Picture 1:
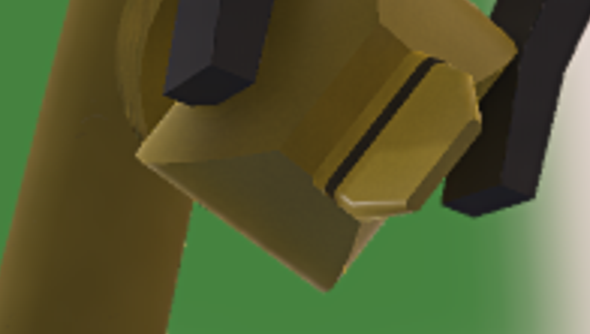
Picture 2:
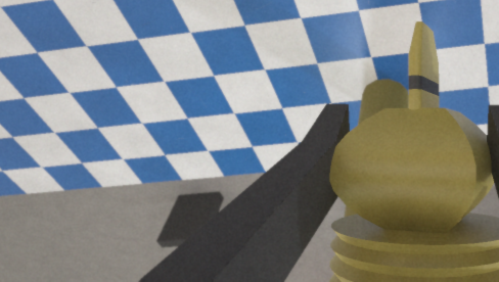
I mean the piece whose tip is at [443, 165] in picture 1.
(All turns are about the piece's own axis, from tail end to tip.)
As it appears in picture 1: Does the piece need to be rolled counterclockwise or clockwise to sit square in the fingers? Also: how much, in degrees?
counterclockwise, 15°
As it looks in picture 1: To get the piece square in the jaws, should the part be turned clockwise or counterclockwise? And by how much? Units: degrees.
counterclockwise, 15°
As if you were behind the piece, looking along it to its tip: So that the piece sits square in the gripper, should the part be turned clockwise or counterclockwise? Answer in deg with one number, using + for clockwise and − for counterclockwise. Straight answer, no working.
15
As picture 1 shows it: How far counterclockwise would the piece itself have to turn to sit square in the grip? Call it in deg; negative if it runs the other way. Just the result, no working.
15
